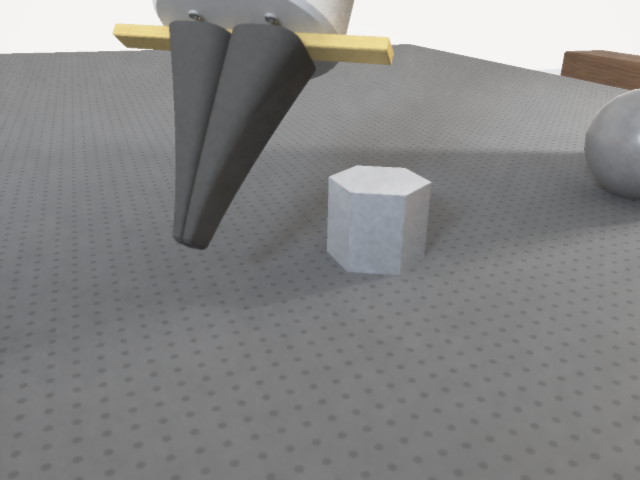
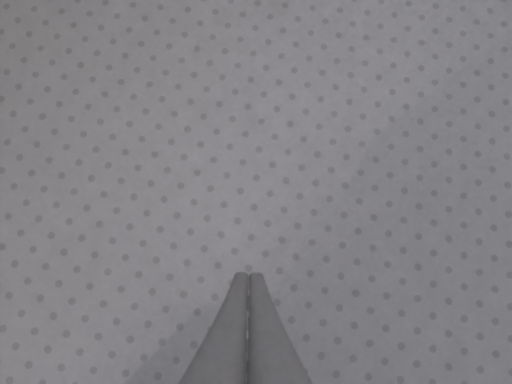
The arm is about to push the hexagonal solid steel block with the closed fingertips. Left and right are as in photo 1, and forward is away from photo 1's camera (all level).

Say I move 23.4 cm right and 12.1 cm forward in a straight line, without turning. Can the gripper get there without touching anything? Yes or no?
No
